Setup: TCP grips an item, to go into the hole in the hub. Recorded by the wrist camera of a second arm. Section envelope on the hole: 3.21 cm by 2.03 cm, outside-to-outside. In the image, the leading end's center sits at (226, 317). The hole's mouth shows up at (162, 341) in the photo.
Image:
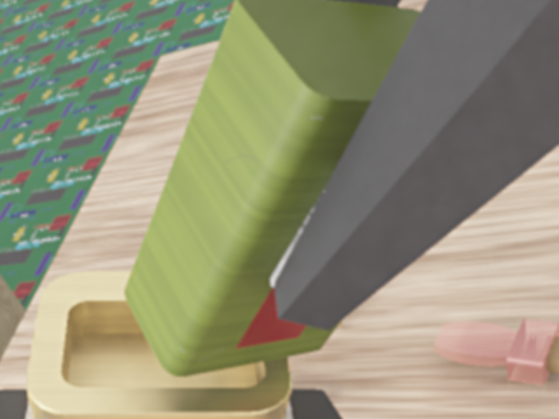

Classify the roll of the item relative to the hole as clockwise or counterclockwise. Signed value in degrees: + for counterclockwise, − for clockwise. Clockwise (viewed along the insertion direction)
26.0
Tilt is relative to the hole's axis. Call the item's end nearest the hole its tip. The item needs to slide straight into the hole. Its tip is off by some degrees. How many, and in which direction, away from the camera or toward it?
3.2 degrees, away from the camera.
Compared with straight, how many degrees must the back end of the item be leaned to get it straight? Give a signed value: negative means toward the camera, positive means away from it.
+3.2°
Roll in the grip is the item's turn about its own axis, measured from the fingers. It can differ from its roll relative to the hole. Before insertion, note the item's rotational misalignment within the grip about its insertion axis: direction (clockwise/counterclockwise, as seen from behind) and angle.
Counterclockwise, 26.0°
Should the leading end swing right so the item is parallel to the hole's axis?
yes
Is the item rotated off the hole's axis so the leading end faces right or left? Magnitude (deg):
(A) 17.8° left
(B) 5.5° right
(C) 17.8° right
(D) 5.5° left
A
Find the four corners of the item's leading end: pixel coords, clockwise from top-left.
(117, 284), (274, 266), (329, 349), (168, 380)
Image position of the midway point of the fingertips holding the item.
(285, 225)
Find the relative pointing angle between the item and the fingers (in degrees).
0.0°
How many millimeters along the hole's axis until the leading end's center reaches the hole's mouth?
5 mm
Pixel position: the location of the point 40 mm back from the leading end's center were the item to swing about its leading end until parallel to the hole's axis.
(250, 60)
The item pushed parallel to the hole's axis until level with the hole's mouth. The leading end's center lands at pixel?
(224, 341)
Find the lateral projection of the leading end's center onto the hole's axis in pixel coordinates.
(162, 317)
